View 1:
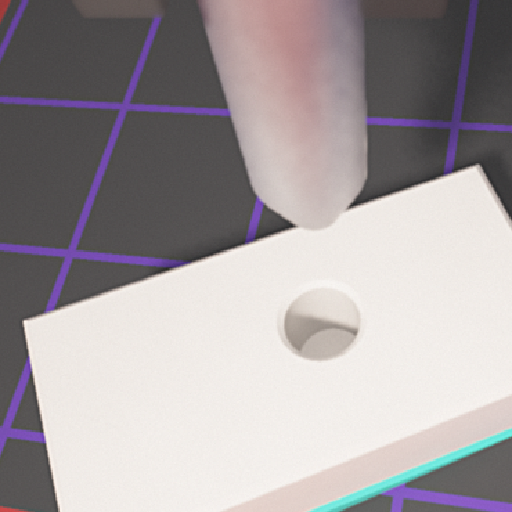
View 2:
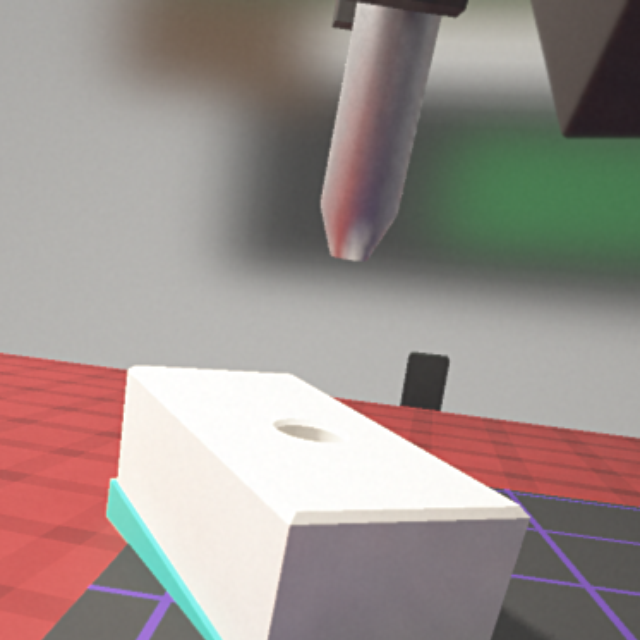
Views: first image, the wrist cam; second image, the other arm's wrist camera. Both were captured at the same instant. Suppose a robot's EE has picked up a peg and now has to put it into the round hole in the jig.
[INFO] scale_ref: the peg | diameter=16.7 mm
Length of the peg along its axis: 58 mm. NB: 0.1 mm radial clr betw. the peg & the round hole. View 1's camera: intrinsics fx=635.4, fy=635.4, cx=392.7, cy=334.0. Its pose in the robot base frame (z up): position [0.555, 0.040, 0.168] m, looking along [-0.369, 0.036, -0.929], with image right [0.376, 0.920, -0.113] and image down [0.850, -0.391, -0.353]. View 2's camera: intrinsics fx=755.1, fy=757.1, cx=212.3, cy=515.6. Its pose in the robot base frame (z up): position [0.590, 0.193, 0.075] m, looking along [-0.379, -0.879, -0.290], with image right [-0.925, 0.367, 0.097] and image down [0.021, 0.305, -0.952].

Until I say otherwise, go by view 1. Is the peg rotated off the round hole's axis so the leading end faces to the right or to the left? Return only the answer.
left

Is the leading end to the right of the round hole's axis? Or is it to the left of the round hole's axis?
right

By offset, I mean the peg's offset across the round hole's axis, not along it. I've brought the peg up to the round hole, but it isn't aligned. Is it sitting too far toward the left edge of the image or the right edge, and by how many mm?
The right edge, 3.6 mm
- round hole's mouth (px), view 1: [321, 319]
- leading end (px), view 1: [314, 208]
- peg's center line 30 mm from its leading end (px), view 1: [291, 56]
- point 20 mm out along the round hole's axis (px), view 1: [309, 274]
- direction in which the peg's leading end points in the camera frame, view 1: [-0.02, 0.40, 0.92]
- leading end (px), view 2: [348, 257]
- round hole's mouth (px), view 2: [311, 430]
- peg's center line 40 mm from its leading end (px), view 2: [391, 49]
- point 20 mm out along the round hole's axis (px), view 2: [327, 349]
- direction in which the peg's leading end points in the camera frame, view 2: [-0.14, 0.90, 0.42]
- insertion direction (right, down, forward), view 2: [-0.14, 0.91, 0.39]
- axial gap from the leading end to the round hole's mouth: 41.0 mm
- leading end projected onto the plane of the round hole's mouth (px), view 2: [313, 434]
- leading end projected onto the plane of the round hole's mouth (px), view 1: [338, 318]
